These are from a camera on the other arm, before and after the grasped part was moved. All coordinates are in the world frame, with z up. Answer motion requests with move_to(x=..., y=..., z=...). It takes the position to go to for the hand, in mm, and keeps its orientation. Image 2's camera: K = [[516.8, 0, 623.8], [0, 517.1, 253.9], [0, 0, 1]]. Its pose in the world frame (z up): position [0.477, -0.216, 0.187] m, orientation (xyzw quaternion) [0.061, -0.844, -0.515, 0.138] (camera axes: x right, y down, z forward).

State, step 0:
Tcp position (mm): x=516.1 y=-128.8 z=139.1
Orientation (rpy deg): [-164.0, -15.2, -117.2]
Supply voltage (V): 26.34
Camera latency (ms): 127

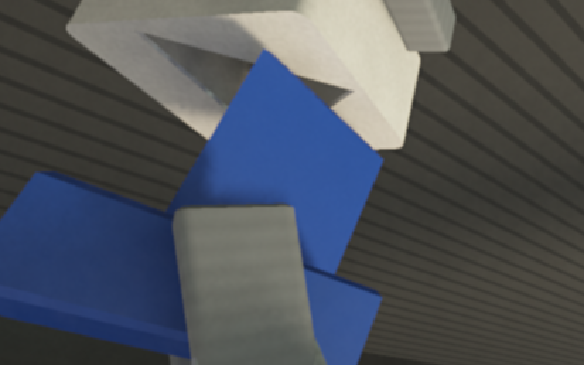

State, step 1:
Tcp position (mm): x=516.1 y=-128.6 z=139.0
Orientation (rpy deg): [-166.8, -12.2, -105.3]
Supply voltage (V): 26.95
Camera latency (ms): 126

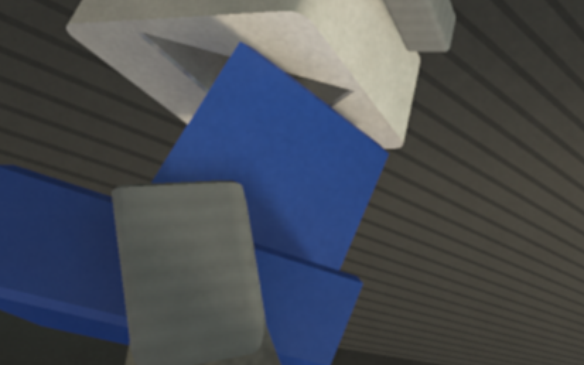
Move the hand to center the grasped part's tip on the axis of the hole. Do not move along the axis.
move_to(x=523.5, y=-126.8, z=137.7)

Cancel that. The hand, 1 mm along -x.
move_to(x=515.1, y=-128.6, z=139.0)

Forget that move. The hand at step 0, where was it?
x=516.1 y=-128.8 z=139.1

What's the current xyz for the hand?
x=516.1 y=-128.6 z=139.0
